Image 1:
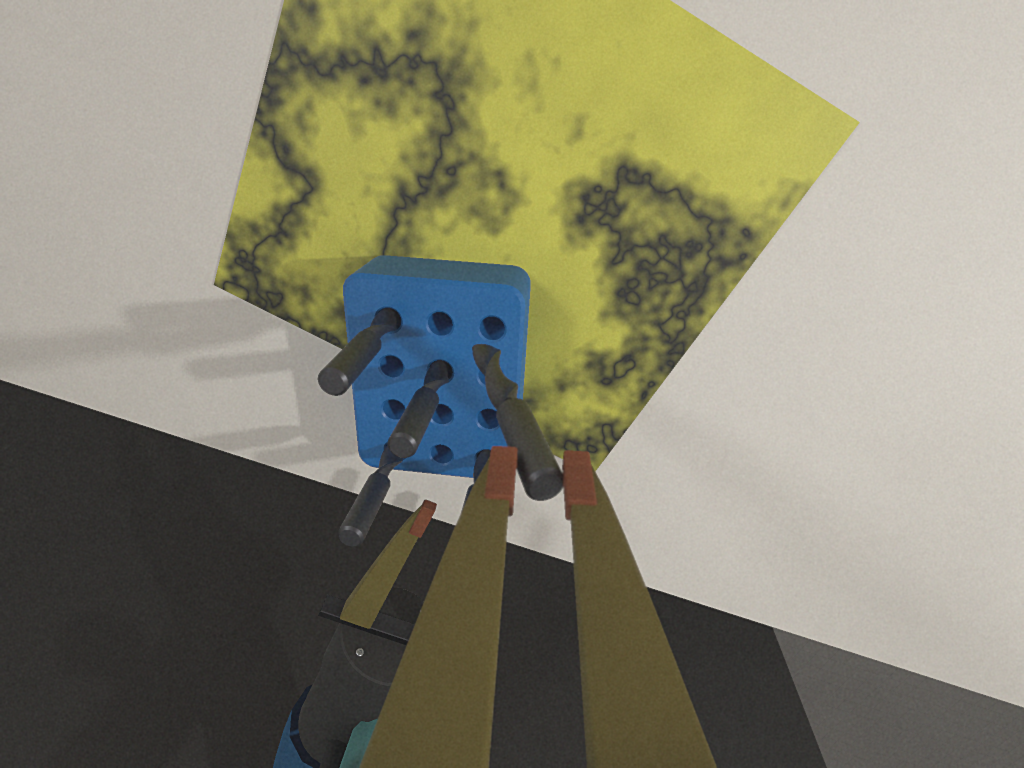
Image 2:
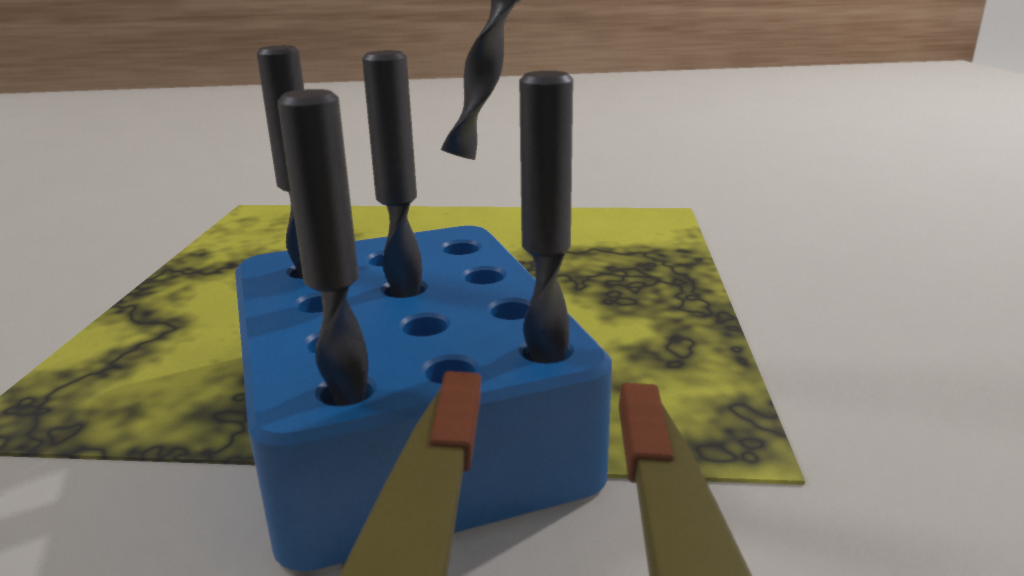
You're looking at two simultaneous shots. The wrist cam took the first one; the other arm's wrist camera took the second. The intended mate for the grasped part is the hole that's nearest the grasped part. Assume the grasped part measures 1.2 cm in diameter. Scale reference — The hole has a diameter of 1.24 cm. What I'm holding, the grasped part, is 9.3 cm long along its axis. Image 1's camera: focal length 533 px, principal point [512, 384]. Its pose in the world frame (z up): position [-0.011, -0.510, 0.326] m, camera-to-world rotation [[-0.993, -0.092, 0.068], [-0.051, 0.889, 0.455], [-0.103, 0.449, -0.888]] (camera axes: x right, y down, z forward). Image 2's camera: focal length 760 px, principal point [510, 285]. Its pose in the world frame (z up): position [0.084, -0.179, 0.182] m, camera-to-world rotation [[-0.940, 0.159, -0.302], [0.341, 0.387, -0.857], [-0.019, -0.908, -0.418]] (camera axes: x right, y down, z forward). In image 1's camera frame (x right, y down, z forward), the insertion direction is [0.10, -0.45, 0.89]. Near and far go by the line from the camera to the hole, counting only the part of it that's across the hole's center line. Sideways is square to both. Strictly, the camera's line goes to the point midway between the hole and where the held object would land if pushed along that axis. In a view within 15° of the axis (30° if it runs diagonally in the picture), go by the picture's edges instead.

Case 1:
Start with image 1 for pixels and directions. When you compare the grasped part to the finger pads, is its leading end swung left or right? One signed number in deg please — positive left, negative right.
+16

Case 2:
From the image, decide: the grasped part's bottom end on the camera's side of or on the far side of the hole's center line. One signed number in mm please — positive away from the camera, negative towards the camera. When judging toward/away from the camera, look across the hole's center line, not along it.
-2.9

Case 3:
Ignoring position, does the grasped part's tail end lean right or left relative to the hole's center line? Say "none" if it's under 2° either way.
Right
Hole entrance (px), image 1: [491, 329]
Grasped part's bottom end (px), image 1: [485, 349]
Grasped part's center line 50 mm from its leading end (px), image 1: [511, 409]
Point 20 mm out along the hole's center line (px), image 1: [485, 344]
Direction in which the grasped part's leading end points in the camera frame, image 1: [-0.23, -0.47, 0.85]
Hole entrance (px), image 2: [460, 246]
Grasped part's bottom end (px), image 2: [458, 154]
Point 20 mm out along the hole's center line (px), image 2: [458, 191]
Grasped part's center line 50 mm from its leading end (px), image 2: [502, 0]
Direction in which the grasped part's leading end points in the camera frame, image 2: [-0.30, 0.90, 0.32]
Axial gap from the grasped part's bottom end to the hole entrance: 31.7 mm
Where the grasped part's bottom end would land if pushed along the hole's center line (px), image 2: [462, 243]
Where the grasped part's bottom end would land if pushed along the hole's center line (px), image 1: [494, 324]
